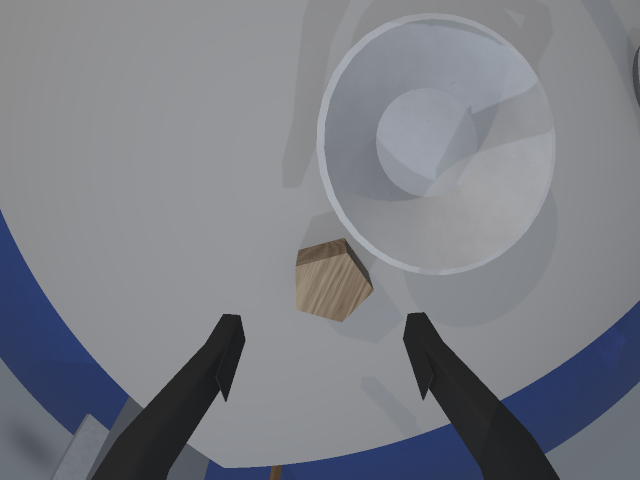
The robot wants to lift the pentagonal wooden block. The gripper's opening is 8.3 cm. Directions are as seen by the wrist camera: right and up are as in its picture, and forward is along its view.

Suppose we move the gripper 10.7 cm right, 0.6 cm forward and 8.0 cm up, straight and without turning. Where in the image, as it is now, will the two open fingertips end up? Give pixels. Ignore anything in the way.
[443, 176] and [548, 186]

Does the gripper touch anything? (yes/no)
yes

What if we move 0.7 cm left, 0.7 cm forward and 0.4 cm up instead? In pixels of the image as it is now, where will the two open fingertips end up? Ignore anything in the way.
[234, 317] and [389, 316]

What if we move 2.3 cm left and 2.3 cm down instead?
[205, 363] and [358, 368]

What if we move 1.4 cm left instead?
[218, 326] and [378, 327]

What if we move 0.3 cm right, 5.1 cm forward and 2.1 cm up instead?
[265, 276] and [388, 274]

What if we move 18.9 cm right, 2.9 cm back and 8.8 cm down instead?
[547, 442] and [612, 406]

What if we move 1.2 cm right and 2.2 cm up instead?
[265, 286] and [429, 283]

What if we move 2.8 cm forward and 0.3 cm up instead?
[255, 308] and [391, 307]

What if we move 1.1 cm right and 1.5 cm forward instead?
[269, 320] and [416, 317]
